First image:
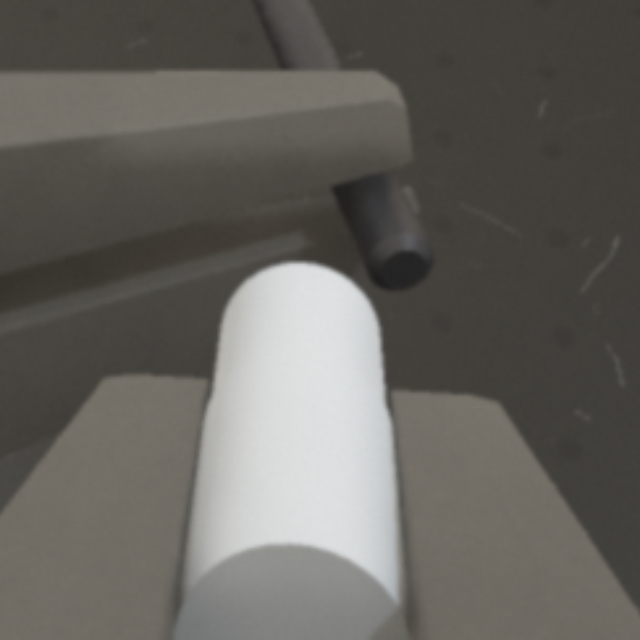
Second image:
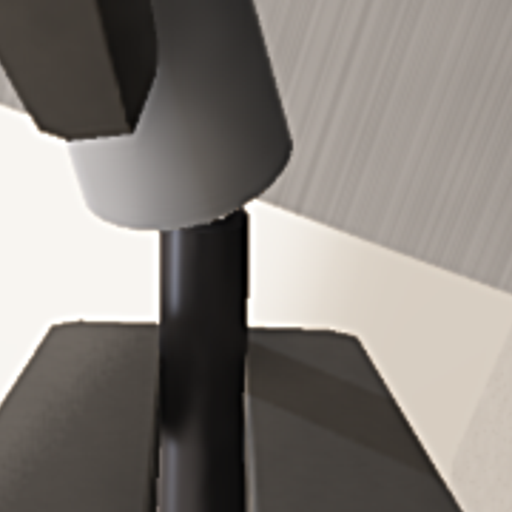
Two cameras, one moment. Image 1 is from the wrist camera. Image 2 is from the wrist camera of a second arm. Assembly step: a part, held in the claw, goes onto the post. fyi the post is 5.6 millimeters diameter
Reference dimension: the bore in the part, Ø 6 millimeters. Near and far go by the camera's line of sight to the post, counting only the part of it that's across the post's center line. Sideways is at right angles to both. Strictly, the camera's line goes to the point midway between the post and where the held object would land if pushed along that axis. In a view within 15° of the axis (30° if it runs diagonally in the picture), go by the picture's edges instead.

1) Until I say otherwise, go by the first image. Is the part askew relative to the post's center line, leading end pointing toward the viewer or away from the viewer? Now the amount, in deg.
Away, 17°
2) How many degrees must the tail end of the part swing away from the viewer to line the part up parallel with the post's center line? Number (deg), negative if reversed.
17
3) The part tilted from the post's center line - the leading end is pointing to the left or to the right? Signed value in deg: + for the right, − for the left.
9
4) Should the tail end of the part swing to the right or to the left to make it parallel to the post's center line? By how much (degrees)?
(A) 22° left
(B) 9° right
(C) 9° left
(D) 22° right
B
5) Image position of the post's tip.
(403, 269)
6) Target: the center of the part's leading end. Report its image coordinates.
(300, 336)
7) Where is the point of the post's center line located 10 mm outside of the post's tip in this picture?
(443, 355)
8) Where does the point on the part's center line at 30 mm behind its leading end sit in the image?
(293, 594)
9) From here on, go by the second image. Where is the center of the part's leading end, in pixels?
(187, 168)
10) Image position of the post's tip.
(204, 200)
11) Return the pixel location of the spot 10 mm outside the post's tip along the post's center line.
(206, 39)
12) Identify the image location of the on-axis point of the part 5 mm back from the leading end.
(163, 89)
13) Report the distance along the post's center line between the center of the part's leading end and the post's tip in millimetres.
5.5 mm
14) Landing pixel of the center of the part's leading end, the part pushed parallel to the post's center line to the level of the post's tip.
(186, 266)
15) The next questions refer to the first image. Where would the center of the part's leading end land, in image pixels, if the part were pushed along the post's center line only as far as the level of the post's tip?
(284, 289)
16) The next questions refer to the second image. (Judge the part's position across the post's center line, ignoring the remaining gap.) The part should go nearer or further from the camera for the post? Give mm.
Further, 9.6 mm.
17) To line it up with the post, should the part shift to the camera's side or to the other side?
the other side
